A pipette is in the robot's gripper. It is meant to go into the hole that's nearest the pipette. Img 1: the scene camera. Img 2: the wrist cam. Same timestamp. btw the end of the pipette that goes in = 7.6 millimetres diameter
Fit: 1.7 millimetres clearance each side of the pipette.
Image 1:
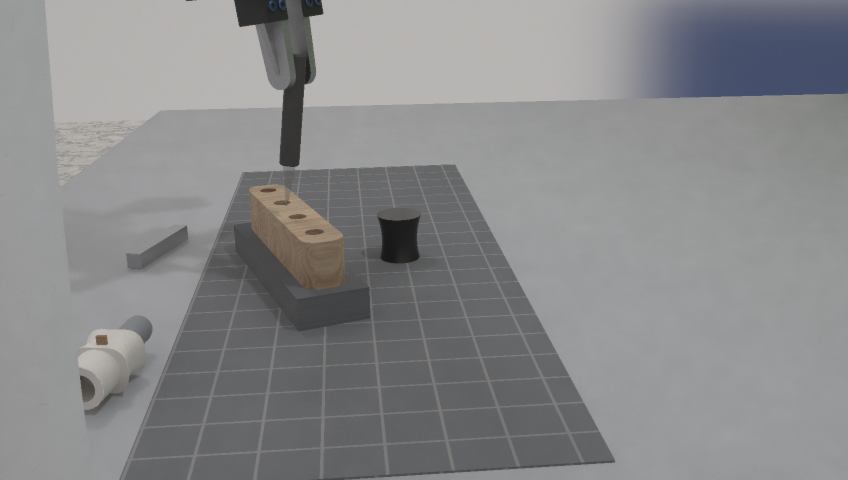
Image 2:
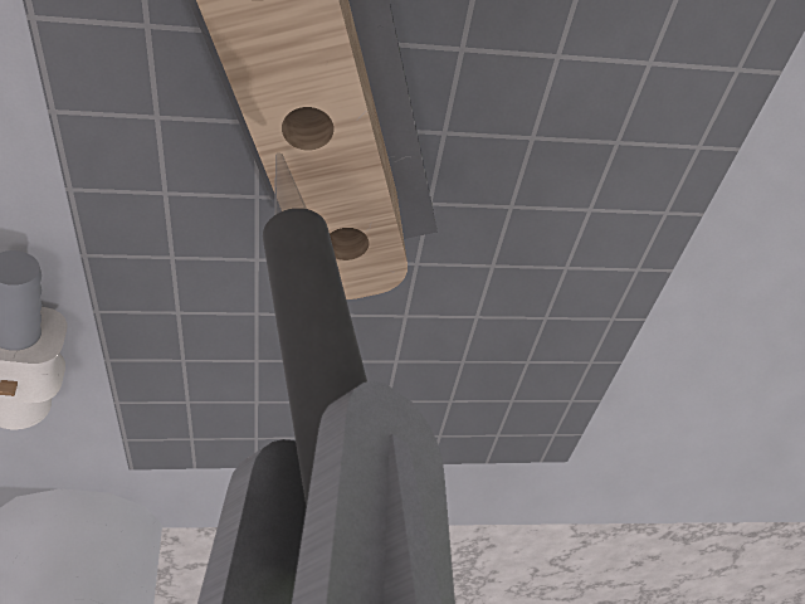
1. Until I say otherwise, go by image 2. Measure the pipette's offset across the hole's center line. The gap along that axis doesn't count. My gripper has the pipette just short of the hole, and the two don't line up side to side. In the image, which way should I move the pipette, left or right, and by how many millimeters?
Right, 6 mm

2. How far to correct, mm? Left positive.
-6 mm

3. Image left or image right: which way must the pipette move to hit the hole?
Image right

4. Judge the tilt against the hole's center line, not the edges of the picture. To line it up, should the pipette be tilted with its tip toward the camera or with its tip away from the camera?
Tilt it 3° with its tip toward the camera.

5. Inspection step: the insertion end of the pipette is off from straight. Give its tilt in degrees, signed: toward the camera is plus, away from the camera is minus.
-3°

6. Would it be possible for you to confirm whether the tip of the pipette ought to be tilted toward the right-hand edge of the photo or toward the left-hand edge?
It ought to be tilted toward the right-hand edge.

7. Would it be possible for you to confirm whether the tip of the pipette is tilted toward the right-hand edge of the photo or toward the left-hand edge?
It is tilted toward the left-hand edge.

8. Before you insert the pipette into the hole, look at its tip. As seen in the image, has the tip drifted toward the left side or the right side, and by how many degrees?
The left side, 7 degrees

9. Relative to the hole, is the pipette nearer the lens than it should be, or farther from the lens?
Farther
